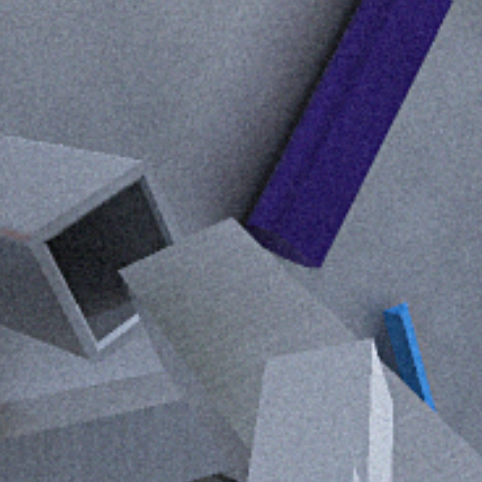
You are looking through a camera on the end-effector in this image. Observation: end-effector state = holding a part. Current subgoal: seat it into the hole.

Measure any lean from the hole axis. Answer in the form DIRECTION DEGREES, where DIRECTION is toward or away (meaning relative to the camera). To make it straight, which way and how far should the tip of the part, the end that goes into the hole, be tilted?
toward 14
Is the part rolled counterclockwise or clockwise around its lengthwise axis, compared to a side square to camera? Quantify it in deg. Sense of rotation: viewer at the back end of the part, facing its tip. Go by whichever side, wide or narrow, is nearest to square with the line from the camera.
Clockwise, 15°
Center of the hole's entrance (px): x=121, y=263
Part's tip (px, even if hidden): x=194, y=291
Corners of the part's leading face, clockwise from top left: x=125, y=271, x=224, y=223, x=258, y=310, x=165, y=357
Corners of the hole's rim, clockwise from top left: x=48, y=244, x=142, y=181, x=185, y=280, x=100, y=344
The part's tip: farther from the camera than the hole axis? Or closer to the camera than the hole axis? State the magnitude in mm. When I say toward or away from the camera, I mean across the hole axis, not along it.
Farther, 3 mm
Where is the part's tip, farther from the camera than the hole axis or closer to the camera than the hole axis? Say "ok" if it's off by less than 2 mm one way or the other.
Farther
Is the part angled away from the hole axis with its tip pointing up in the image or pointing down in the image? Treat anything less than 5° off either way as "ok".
Up
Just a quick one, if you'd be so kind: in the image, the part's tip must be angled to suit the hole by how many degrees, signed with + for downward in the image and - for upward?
+16°
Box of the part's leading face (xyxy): [125, 223, 258, 357]
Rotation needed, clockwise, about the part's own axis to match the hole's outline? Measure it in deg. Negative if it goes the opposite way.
0
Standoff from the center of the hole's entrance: 17 mm
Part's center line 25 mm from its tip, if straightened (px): x=298, y=322
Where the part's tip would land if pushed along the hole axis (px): x=132, y=273
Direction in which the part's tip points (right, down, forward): [-0.47, -0.47, 0.75]
